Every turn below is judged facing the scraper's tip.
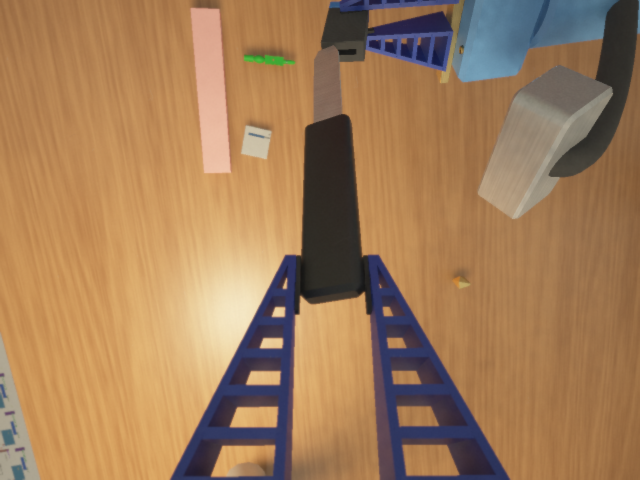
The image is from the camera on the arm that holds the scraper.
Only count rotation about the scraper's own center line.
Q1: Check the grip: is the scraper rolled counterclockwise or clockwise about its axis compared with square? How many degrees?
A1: Clockwise, 22°
